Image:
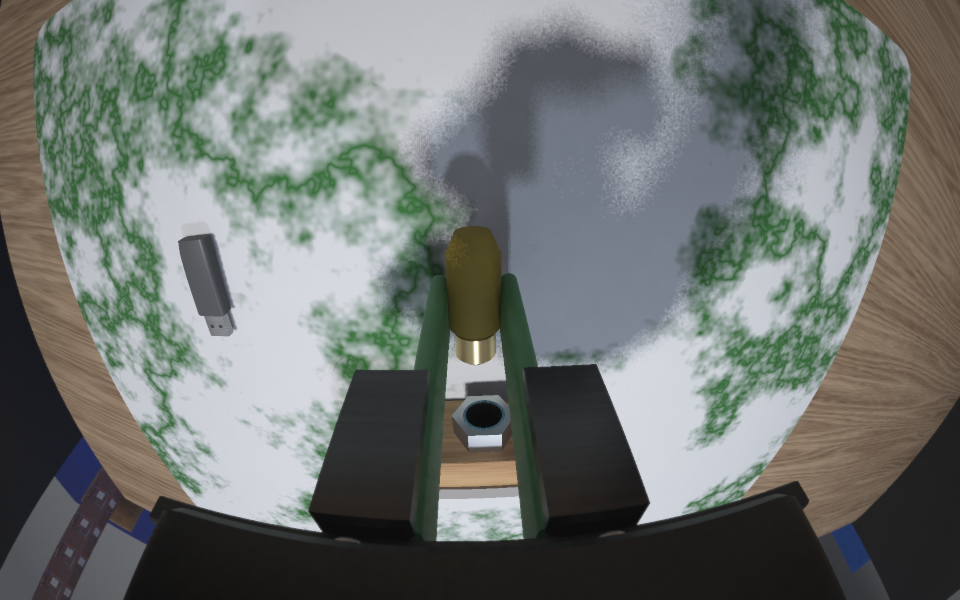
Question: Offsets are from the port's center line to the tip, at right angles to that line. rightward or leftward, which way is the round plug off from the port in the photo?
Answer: leftward
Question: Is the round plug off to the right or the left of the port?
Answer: It's off to the left.
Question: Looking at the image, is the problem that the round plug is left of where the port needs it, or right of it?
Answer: It's left of it.
